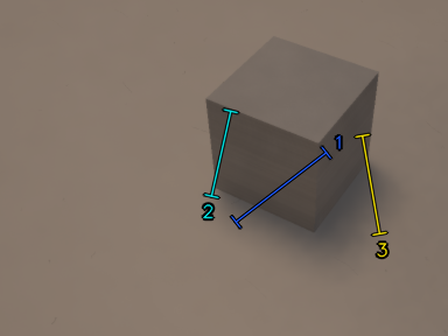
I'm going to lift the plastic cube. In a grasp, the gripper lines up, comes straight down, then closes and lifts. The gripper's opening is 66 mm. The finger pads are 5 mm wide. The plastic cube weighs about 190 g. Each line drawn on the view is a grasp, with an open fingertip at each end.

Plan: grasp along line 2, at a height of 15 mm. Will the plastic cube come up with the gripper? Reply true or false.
false
